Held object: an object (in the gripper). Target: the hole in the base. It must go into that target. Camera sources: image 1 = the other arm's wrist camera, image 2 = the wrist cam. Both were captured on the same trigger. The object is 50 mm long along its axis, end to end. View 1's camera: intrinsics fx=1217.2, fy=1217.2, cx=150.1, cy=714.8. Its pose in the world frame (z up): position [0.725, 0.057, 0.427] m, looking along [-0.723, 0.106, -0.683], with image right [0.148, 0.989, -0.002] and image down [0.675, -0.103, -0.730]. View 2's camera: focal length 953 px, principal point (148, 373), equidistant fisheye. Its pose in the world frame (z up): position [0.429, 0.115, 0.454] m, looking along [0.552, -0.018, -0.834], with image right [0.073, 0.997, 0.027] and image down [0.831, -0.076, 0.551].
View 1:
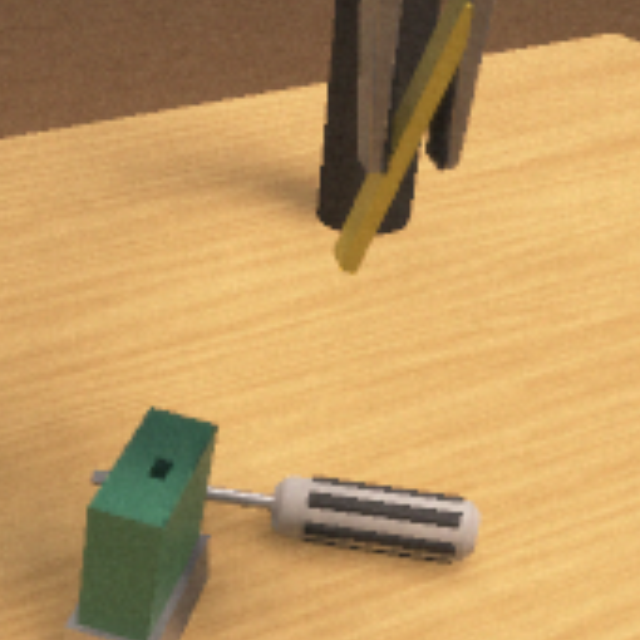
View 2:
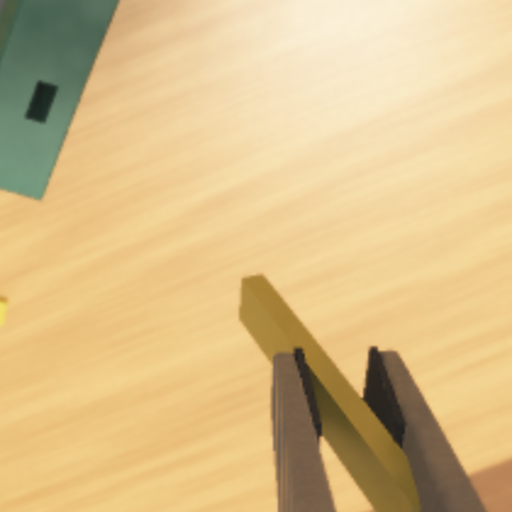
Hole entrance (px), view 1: (160, 469)
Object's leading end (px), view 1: (343, 264)
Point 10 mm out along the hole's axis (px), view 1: (165, 431)
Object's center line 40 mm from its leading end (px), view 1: (442, 55)
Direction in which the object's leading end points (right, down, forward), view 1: [-0.31, 0.64, 0.70]
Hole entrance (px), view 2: (41, 102)
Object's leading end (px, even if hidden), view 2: (249, 294)
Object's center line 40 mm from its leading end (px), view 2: (382, 472)
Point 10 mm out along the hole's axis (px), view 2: (43, 120)
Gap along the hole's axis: 57.2 mm
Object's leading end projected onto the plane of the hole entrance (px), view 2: (184, 149)
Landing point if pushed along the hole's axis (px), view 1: (287, 504)
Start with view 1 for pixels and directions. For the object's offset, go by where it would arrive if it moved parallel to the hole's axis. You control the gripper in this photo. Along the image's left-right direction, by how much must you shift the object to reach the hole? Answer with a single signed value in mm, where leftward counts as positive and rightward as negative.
+30.3 mm
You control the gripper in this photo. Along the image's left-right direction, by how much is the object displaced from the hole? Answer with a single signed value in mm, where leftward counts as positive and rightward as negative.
-30.3 mm
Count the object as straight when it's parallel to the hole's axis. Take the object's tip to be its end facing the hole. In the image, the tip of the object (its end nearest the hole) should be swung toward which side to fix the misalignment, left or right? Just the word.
right
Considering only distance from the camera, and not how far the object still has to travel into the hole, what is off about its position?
It is too close to the camera
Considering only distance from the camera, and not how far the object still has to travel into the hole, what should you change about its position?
Move it farther from the camera
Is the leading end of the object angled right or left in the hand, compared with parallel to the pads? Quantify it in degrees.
Left, 19.3°
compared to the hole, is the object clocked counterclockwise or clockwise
counterclockwise
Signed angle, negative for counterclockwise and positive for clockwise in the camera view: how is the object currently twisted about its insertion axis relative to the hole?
-22.7°
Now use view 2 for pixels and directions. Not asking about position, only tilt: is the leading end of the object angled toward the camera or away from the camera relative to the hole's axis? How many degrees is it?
Toward, 6.3°
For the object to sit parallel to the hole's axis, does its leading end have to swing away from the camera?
Yes
